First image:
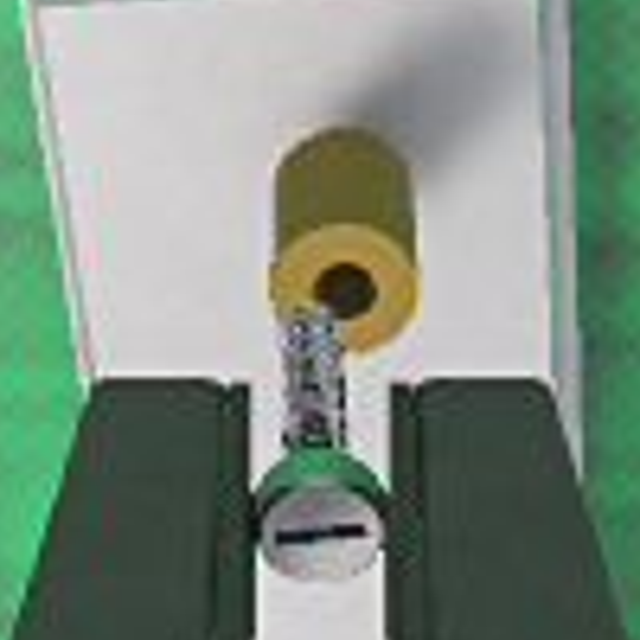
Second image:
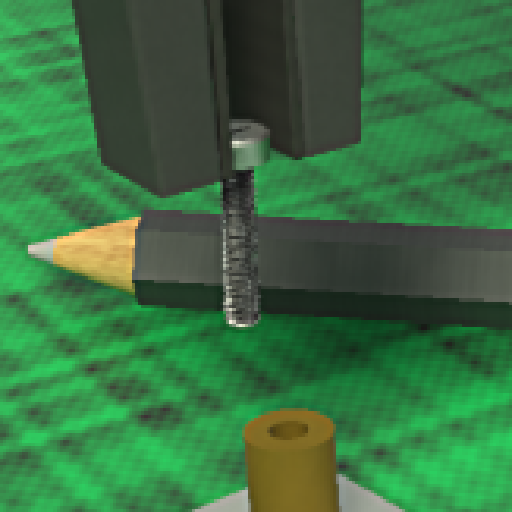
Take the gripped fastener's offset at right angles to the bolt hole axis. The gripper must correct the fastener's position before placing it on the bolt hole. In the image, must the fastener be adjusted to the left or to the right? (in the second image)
To the right
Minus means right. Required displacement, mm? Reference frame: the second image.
-3.1 mm
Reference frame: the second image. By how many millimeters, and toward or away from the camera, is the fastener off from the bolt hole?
2.0 mm away from the camera.
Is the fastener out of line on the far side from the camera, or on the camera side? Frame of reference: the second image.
On the far side from the camera, 2.0 mm.
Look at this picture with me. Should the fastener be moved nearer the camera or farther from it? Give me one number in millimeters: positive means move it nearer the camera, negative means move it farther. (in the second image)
+2.0 mm
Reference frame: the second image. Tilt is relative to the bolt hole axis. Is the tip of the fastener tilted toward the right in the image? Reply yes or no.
no
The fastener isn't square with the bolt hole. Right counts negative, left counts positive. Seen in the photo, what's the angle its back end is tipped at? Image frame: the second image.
-2.3°
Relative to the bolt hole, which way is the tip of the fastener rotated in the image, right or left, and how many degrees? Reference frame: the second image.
Left, 2.3 degrees
